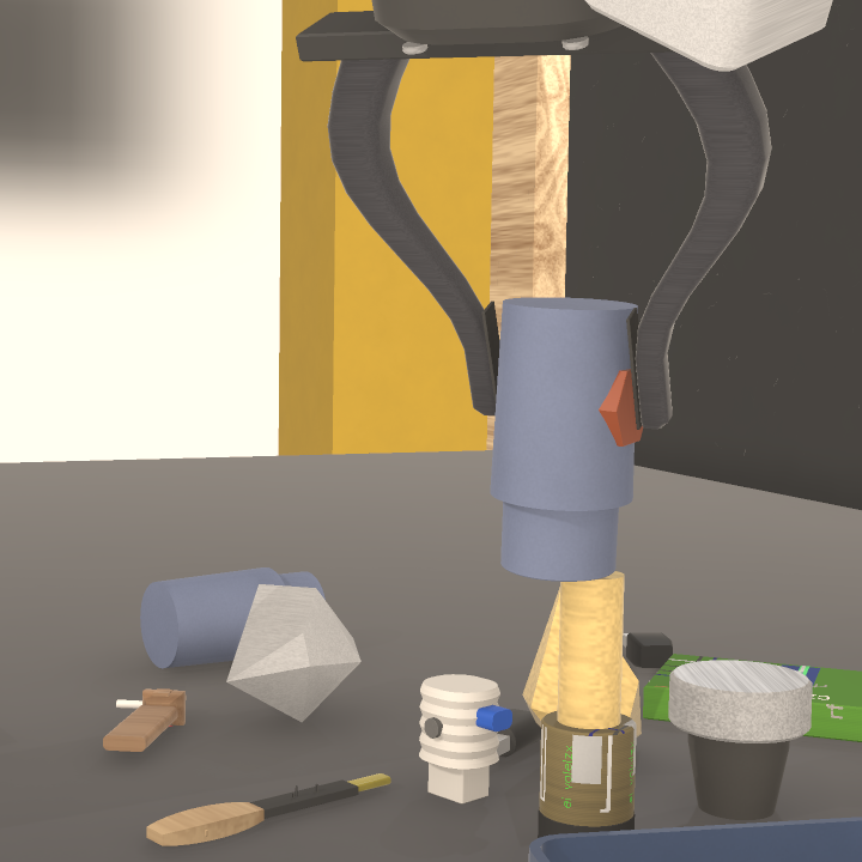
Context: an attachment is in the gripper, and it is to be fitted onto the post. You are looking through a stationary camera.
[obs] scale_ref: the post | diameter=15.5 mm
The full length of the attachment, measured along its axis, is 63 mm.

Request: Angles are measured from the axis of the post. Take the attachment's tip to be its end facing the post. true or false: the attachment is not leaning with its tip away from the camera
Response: false
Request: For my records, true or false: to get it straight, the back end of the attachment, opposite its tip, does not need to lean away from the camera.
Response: False
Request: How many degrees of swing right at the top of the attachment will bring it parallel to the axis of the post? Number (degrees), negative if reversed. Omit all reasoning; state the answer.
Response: -1
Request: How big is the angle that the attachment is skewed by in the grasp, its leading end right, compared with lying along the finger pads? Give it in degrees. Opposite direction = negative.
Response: -1
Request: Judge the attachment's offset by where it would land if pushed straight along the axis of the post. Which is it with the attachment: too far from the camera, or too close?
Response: Too close to the camera, 6.7 mm.
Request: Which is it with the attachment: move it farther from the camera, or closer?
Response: Move it farther from the camera, 6.7 mm.
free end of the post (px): [592, 573]
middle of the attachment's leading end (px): [557, 566]
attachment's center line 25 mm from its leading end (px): [562, 463]
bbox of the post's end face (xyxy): [560, 568, 624, 579]
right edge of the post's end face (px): [624, 574]
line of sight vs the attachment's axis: 75°
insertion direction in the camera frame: [-0.02, 1.00, 0.08]
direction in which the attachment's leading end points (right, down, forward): [-0.03, 0.98, 0.17]
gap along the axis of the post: 0.0027 m
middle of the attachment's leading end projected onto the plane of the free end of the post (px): [557, 577]
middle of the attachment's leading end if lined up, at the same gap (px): [592, 562]
